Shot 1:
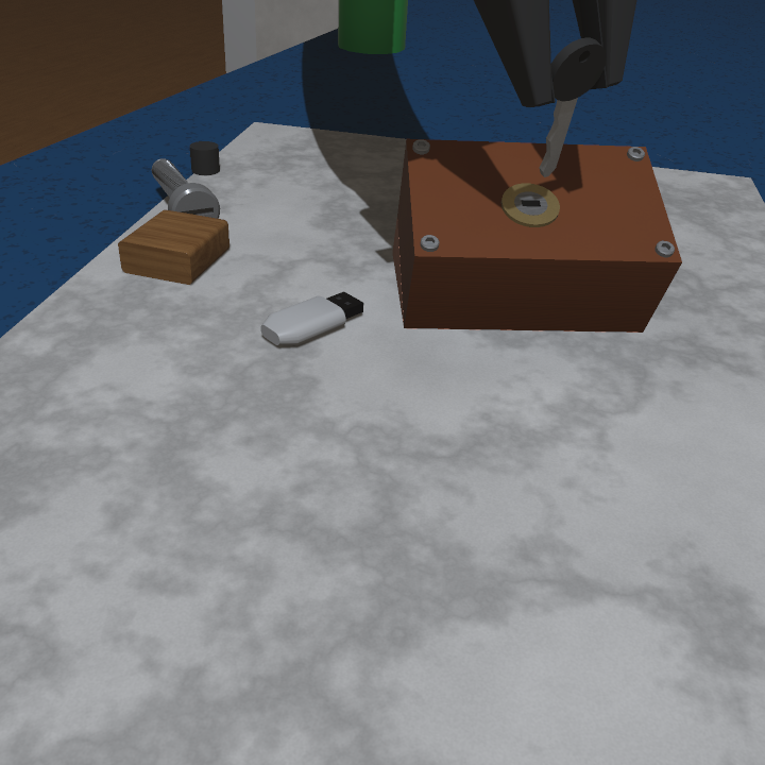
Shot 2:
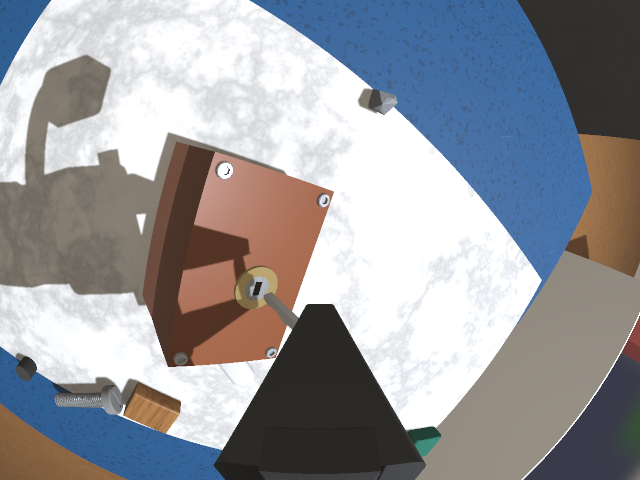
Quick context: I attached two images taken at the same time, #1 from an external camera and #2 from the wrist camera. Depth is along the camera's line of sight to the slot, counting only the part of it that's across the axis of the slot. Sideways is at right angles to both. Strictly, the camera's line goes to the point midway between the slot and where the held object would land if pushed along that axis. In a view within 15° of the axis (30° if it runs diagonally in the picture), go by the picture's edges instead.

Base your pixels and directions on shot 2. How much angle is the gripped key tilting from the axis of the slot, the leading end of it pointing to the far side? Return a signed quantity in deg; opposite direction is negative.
+1
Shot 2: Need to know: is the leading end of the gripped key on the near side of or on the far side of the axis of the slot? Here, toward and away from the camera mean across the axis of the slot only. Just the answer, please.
Near side
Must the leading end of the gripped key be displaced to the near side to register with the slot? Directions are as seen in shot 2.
No
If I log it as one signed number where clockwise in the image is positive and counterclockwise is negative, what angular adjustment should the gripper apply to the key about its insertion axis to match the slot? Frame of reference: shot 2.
25°
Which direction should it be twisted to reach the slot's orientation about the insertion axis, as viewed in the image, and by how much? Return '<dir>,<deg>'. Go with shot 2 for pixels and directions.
clockwise,25
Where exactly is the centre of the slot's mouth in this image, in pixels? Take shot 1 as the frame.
(530, 203)
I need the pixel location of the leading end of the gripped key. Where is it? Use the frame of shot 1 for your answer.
(544, 174)
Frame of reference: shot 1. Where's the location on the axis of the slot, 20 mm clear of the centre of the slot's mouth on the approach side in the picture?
(543, 160)
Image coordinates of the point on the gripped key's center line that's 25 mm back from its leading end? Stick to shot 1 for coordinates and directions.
(562, 116)
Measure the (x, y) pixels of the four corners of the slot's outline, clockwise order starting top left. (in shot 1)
(521, 200), (539, 200), (540, 206), (522, 206)
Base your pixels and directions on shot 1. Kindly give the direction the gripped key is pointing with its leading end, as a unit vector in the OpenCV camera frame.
[-0.06, 0.56, 0.83]
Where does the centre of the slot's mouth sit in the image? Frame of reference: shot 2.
(257, 288)
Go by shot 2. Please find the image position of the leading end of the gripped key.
(266, 295)
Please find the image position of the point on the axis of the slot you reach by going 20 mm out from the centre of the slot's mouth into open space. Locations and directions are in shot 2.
(280, 311)
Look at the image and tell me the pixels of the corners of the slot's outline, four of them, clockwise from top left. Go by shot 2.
(256, 281), (262, 282), (258, 295), (252, 295)
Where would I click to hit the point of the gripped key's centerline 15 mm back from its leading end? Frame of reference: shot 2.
(285, 314)
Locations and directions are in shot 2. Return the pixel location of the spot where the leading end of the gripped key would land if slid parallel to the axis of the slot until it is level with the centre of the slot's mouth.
(253, 283)
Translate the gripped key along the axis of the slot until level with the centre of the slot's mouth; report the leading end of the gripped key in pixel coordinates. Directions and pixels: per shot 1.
(537, 198)
